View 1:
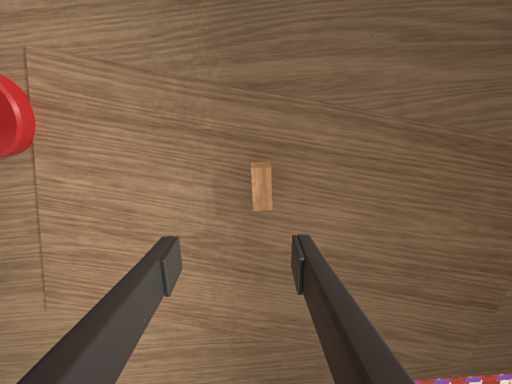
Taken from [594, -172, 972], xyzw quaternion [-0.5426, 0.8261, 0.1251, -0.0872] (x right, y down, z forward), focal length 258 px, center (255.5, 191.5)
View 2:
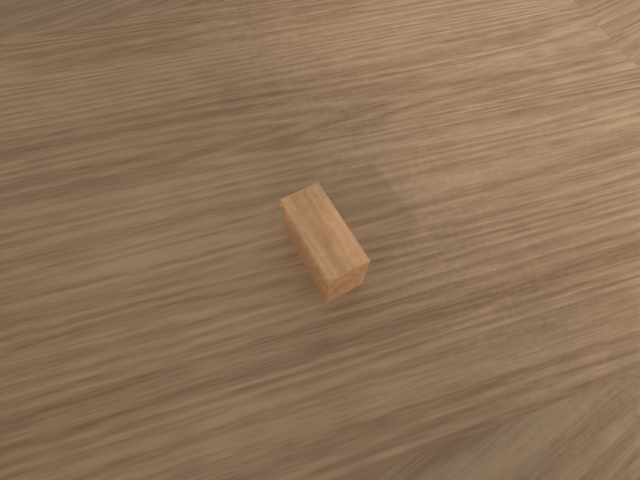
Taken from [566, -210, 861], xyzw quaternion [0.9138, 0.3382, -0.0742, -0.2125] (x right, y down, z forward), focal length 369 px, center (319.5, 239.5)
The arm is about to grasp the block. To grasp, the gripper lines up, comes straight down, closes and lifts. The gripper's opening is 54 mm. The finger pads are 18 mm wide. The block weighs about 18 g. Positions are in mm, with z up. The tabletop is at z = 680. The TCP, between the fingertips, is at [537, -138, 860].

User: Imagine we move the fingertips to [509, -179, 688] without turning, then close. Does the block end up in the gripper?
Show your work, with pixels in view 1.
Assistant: Open fingertips: [264, 179] and [312, 179]
Their height above the table: 8 mm
Way in: a finger hits the block at [263, 193].
Answer: No.
